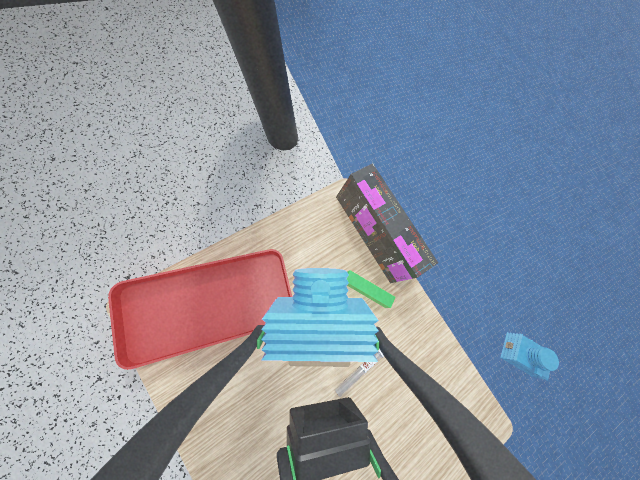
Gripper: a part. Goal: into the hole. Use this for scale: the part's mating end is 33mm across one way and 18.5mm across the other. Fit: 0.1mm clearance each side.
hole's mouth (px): (327, 414)
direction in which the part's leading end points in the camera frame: [-0.01, 1.00, 0.01]
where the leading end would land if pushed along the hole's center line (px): (318, 410)
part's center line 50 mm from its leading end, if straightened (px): (320, 271)

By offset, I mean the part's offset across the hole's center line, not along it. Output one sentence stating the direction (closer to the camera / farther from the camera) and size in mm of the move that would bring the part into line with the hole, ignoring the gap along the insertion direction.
Move it 3 mm closer to the camera.

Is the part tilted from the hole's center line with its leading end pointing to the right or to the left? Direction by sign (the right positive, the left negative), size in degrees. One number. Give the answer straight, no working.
0

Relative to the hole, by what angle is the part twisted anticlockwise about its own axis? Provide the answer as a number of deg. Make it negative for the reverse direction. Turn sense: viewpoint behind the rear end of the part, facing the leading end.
-18
